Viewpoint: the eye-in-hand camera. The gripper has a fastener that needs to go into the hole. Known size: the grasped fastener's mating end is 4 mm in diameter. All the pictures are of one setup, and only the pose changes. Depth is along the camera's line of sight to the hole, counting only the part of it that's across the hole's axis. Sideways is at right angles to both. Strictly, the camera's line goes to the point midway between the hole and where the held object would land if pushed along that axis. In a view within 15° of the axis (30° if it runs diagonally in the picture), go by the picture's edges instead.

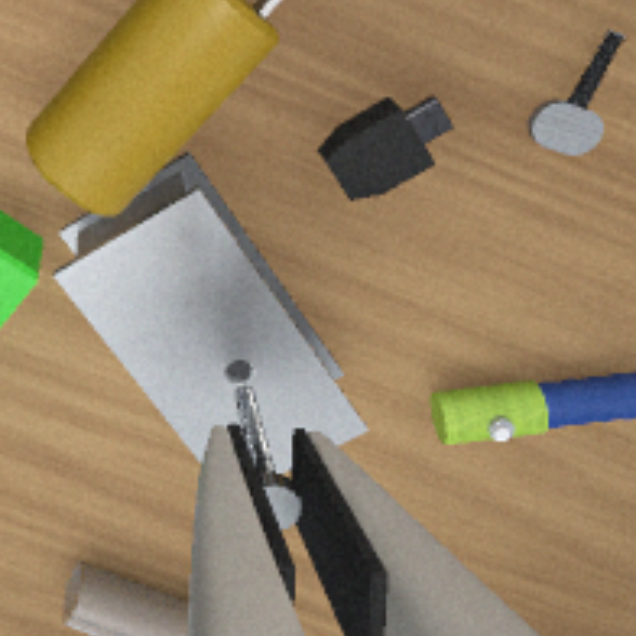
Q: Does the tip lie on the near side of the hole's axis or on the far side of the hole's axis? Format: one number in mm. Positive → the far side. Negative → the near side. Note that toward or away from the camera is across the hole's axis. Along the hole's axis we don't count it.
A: 0

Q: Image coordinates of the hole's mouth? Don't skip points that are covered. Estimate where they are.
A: x=239, y=372

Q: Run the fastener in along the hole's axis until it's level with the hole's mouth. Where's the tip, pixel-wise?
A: x=239, y=372

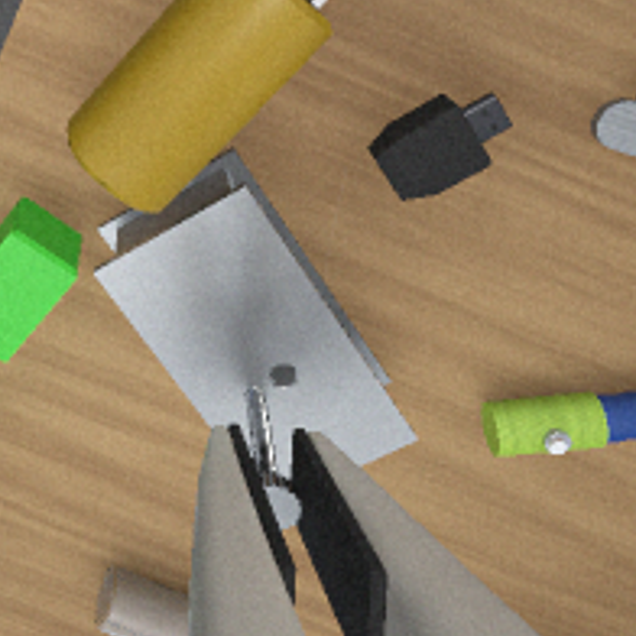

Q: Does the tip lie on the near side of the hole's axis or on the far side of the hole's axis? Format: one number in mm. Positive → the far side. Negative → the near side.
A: 1

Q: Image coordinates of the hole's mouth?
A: x=283, y=376

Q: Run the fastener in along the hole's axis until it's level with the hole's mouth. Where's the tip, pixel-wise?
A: x=253, y=386

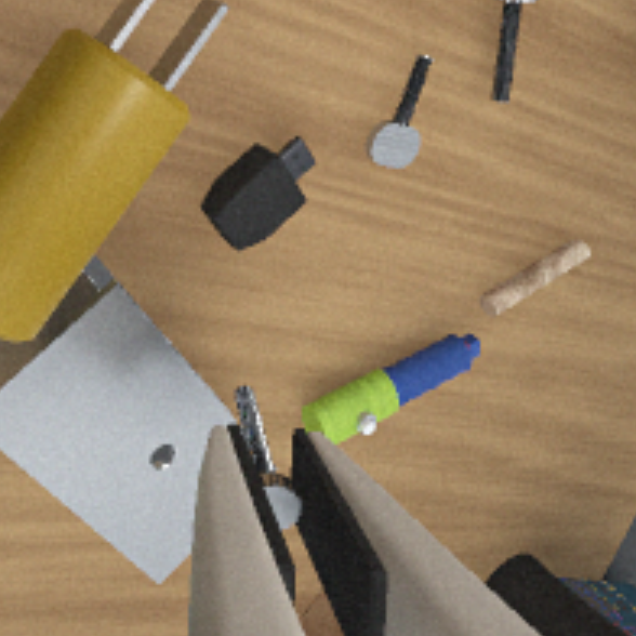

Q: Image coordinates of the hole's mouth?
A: x=163, y=456

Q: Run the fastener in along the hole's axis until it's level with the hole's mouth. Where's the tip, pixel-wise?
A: x=241, y=390

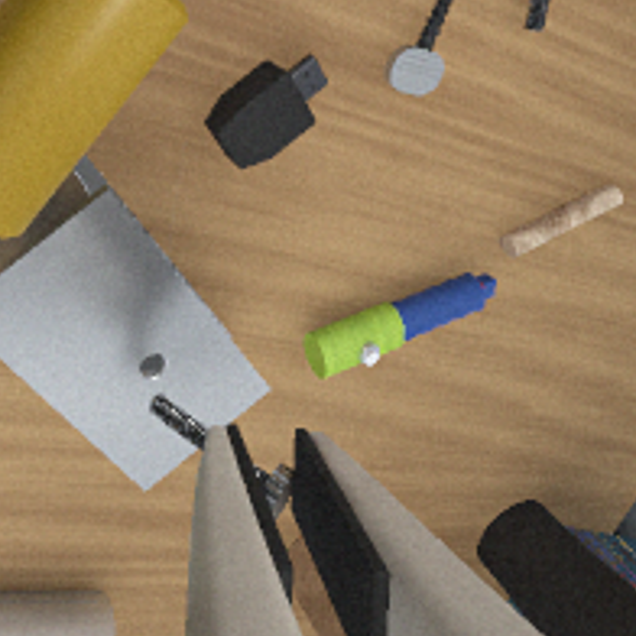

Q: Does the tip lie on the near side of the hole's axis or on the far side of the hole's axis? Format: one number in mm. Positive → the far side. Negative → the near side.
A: 2

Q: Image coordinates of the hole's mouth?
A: x=153, y=367

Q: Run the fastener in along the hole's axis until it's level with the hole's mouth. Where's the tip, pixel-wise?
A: x=143, y=381

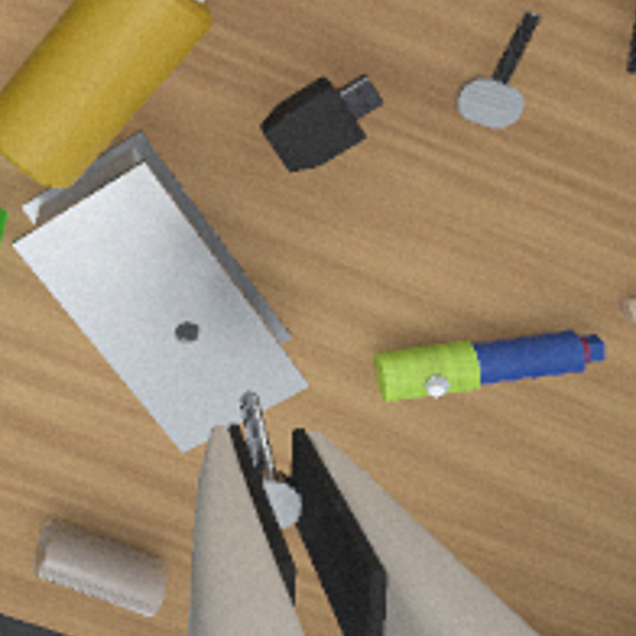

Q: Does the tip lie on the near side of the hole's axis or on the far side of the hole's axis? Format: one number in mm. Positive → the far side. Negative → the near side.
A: 4

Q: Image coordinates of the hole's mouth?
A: x=187, y=333

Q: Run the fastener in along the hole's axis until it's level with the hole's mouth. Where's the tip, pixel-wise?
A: x=234, y=340

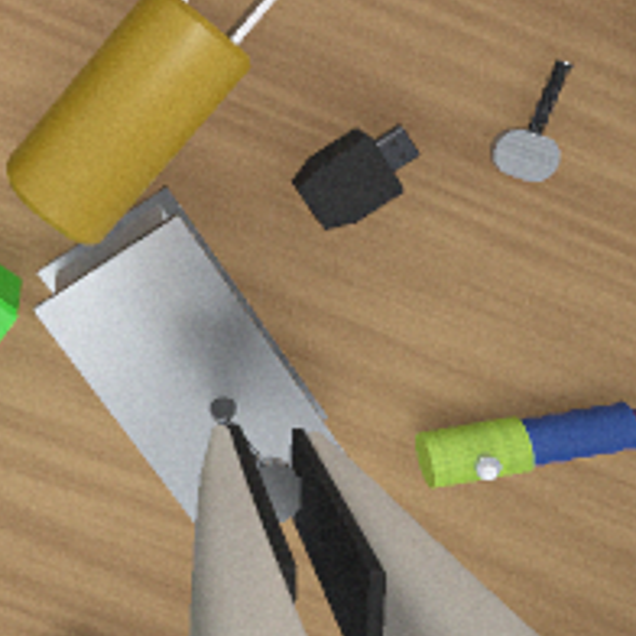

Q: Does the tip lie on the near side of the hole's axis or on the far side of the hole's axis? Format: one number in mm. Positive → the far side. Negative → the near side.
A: 2

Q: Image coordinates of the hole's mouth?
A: x=223, y=410

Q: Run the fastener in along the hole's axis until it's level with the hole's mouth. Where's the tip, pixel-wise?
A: x=223, y=419

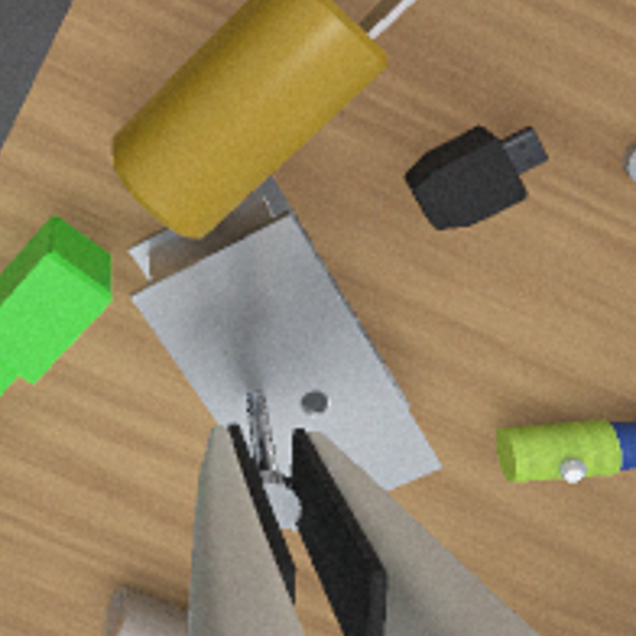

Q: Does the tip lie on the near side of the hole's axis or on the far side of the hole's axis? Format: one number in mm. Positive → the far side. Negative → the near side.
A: -5

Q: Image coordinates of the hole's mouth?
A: x=314, y=403

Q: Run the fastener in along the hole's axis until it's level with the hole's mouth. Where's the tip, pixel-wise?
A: x=255, y=396

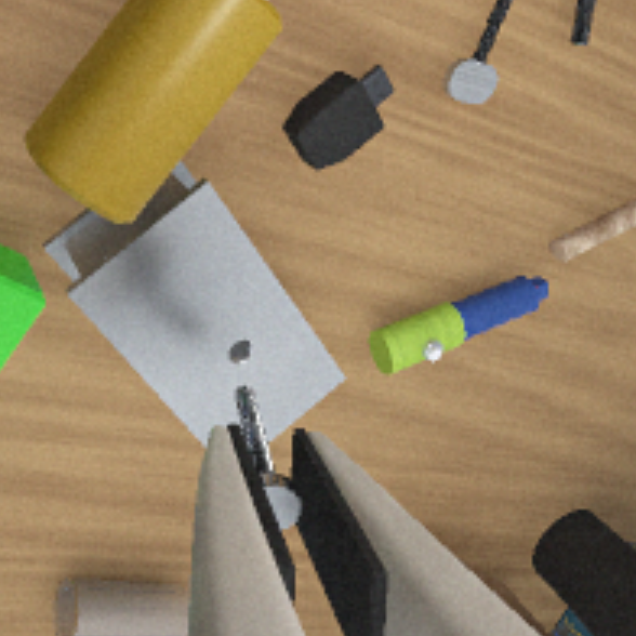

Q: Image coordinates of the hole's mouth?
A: x=241, y=352

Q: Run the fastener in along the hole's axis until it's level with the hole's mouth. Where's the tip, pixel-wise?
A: x=221, y=361
